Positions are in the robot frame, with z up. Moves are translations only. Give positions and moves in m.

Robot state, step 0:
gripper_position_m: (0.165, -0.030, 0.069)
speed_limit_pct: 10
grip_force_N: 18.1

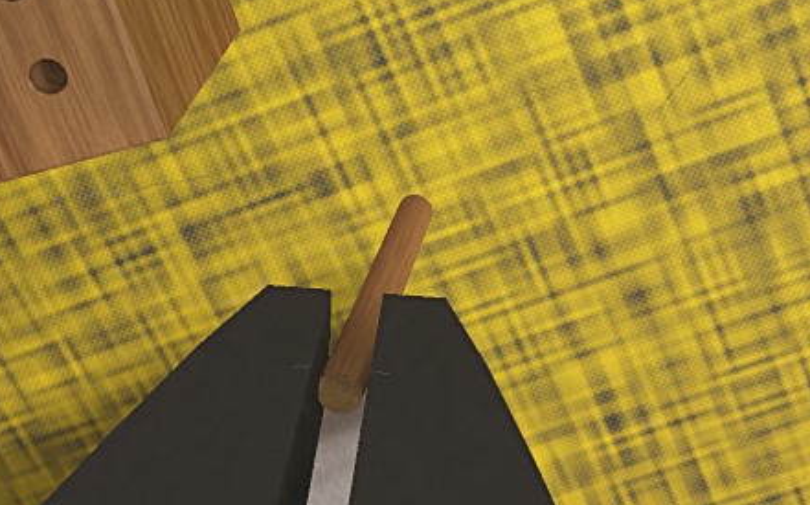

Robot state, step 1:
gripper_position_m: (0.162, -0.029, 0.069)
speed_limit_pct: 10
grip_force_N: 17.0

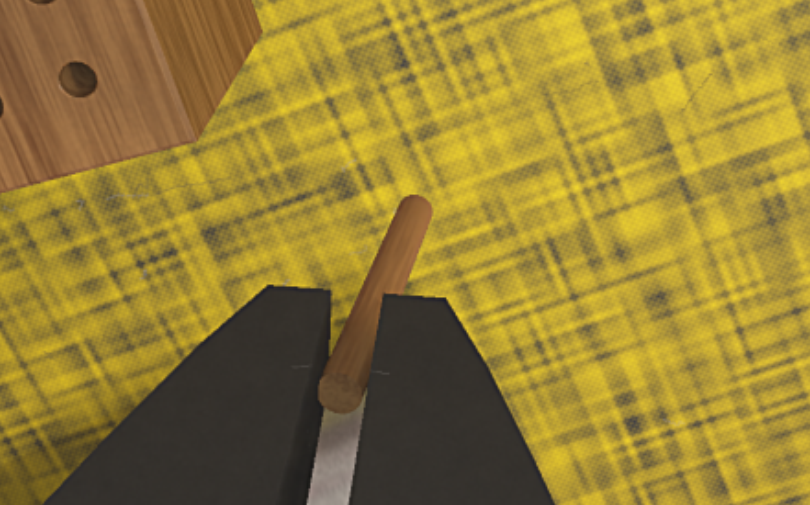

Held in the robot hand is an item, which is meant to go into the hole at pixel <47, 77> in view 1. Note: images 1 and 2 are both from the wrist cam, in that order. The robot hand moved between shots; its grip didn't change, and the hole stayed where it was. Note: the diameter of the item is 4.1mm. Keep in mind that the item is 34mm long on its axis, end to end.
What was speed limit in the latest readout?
10%
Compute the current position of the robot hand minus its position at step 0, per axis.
(-0.003, 0.001, 0.000)
